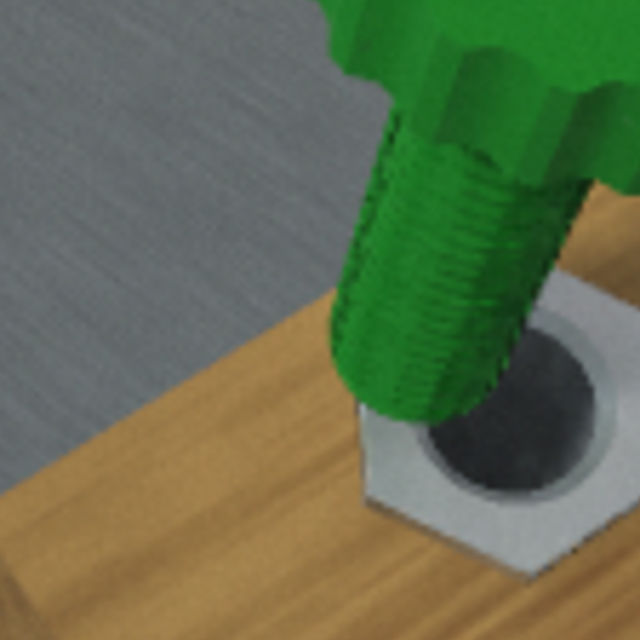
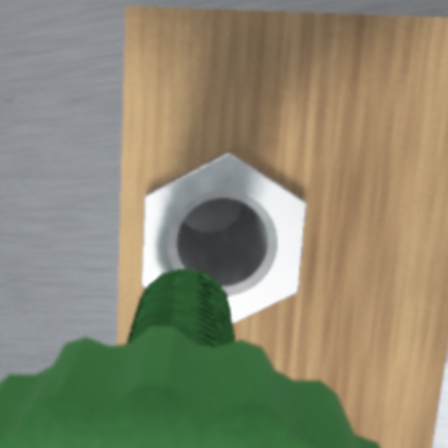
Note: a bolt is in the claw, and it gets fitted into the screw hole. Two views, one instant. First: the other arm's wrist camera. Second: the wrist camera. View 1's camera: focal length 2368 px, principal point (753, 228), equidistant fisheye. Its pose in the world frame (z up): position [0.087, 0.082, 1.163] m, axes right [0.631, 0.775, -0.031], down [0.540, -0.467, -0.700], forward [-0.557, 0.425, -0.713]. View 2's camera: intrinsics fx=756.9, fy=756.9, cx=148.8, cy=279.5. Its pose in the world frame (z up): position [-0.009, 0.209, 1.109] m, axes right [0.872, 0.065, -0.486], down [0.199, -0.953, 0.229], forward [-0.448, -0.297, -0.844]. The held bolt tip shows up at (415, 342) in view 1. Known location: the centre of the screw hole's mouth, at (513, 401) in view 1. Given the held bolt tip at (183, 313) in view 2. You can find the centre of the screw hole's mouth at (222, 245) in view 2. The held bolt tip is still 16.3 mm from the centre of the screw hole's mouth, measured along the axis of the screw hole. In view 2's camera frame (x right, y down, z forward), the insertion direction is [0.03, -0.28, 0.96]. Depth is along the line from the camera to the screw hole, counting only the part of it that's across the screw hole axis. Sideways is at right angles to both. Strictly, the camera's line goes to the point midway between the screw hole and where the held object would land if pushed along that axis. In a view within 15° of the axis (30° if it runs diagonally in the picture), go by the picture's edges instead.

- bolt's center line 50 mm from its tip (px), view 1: (499, 125)
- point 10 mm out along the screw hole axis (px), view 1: (529, 373)
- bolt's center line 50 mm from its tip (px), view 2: (175, 412)
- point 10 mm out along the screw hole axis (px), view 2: (226, 256)
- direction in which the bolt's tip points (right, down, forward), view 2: [0.07, -0.24, 0.97]
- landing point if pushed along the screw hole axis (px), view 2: (182, 290)
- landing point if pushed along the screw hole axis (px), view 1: (394, 390)
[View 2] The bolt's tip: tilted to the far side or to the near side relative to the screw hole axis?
far side
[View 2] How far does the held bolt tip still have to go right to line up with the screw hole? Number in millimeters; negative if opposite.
10.6
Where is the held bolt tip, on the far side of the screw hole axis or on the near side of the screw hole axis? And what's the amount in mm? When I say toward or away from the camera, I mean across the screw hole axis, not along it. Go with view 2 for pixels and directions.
far side, 9.0 mm
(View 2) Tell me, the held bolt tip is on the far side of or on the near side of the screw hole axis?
far side
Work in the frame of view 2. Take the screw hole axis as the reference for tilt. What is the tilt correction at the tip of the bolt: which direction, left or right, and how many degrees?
Left, 2°
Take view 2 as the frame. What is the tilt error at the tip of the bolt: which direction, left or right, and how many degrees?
Right, 2°
